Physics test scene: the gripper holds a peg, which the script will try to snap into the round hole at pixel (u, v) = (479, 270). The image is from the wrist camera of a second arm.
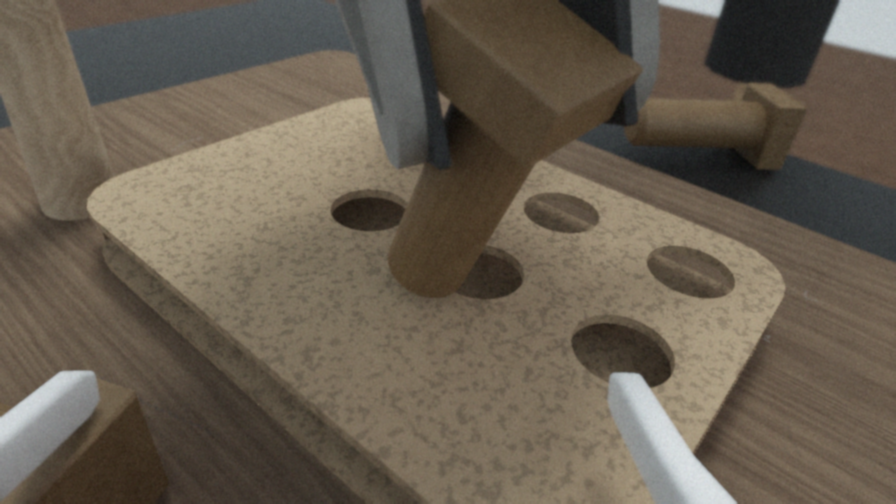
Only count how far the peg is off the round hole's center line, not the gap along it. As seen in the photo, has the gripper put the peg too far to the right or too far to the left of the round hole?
It has put it too far to the left.
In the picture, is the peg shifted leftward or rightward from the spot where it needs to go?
It's shifted leftward.
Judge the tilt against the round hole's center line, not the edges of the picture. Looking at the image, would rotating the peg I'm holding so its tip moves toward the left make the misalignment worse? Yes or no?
Yes
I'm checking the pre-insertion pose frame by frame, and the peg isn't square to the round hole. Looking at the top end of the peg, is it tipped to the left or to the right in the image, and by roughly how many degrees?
To the right, about 15.8°
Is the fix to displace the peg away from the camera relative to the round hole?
Yes
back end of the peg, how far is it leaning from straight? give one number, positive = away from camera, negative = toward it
-13.6°
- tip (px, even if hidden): (424, 269)
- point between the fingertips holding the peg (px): (512, 139)
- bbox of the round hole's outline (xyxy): [435, 244, 524, 299]
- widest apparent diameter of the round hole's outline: 89 px
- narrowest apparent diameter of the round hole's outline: 54 px
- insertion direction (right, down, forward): [-0.07, 0.80, 0.59]
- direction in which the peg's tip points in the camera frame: [-0.32, 0.59, 0.74]
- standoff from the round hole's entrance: 2.3 mm
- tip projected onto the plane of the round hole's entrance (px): (423, 278)
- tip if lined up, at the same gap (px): (481, 261)
